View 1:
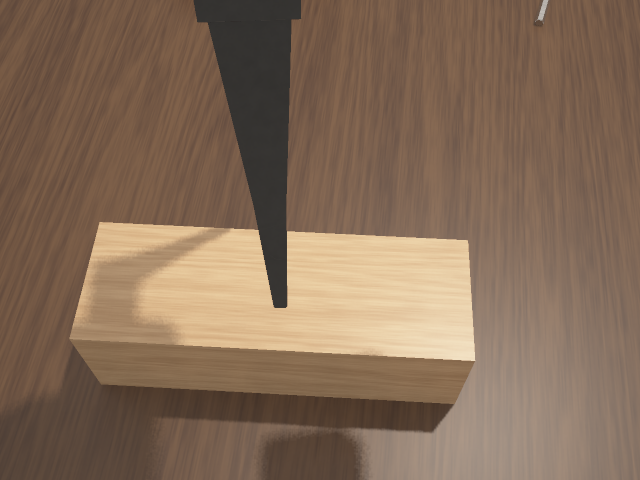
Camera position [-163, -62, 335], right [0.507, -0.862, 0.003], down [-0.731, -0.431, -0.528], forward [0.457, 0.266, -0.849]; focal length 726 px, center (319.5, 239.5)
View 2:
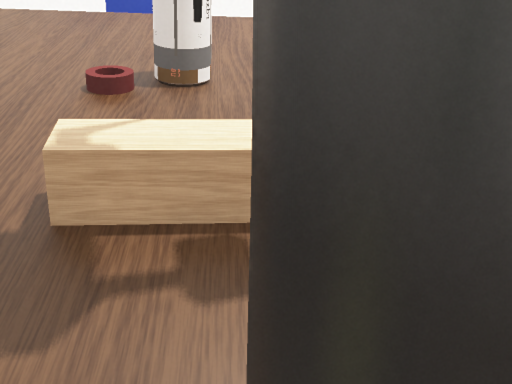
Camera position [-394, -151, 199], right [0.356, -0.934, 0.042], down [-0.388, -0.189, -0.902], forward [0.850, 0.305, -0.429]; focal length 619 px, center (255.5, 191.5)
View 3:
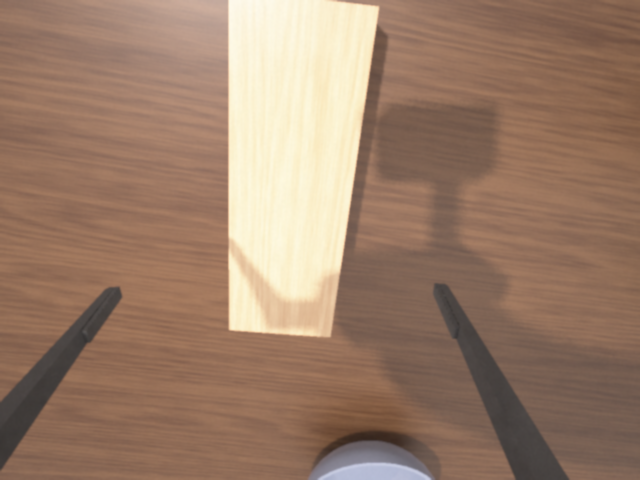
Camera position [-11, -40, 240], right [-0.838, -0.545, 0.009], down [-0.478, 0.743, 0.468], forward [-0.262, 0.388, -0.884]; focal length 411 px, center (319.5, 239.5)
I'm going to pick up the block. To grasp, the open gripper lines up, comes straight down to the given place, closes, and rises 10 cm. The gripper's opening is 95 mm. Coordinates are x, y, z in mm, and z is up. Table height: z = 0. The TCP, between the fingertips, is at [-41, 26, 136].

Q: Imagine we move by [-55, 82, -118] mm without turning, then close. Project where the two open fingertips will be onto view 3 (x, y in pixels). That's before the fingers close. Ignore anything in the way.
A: [230, 311] and [371, 309]

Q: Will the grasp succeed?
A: No.

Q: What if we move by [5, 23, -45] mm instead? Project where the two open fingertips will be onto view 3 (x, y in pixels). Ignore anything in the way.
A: [135, 262] and [360, 259]

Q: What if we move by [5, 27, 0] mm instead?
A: [77, 342] and [367, 338]

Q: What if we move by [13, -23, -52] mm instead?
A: [165, 157] and [410, 154]

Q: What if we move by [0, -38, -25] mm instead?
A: [196, 164] and [489, 161]

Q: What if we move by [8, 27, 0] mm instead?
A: [66, 338] and [358, 335]

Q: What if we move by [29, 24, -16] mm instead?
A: [35, 276] and [312, 273]

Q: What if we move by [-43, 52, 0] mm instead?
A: [182, 436] and [431, 433]

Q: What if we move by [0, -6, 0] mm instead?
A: [129, 276] and [447, 273]
